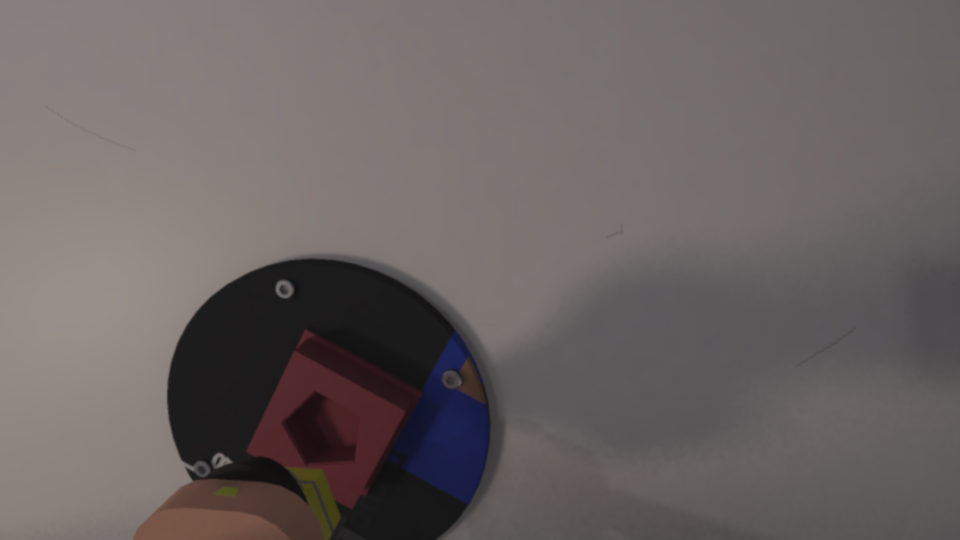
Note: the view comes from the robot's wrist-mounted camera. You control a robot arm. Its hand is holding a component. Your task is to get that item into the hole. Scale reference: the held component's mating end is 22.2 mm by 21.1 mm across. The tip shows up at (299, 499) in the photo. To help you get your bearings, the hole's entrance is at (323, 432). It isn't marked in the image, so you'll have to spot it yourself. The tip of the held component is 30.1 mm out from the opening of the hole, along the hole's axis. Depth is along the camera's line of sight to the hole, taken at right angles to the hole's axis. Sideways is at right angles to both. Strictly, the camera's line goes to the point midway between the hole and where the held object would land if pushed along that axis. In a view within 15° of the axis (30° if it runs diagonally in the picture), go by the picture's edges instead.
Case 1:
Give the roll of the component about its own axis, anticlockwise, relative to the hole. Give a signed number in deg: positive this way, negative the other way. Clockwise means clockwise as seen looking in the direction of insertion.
+28

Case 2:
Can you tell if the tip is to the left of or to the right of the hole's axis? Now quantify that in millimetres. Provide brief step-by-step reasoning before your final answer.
Tip at (299, 499), hole at (323, 432)
Gap along the axis ≈ 30.1 mm
Pushed straight in, it lands at (337, 441)
Its miss has a component of 17.0 px to the right
Scale that way ≈ 3.32 px/mm
Offset = 17.0 / 3.32 = 5.1 mm
So: Right, 5.1 mm
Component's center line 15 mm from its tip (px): (275, 534)
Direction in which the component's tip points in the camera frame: [0.11, -0.20, 0.97]
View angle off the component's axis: 37°
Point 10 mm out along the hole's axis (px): (311, 448)
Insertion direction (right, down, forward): [0.13, -0.24, 0.96]
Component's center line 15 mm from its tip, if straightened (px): (275, 536)
